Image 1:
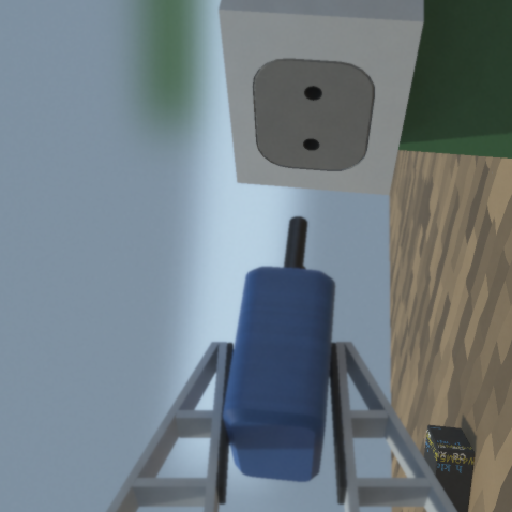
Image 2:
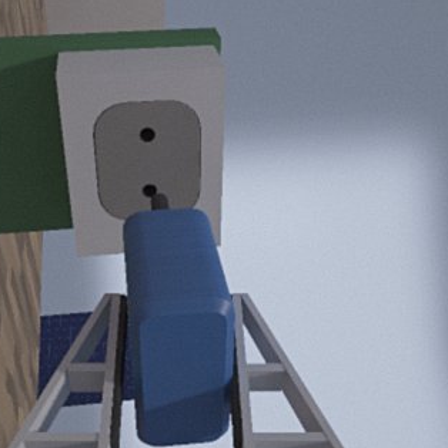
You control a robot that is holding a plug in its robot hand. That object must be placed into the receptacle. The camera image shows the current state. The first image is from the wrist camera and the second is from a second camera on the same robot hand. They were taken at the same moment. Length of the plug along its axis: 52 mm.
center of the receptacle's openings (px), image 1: [312, 120]
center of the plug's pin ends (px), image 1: [298, 245]
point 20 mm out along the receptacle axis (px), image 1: [305, 174]
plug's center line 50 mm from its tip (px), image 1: [275, 443]
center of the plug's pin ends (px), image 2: [160, 232]
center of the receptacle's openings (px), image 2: [148, 163]
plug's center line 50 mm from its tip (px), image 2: [182, 375]
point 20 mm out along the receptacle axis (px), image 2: [154, 195]
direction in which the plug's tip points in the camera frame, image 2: [-0.11, -0.55, 0.83]
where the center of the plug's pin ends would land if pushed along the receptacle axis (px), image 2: [147, 160]
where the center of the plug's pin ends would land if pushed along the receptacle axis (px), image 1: [313, 123]

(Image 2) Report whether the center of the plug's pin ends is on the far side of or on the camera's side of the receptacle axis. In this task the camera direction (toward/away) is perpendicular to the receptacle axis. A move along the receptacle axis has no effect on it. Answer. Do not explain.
camera's side

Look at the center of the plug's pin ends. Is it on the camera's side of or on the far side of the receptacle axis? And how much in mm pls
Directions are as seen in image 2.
camera's side, 1 mm
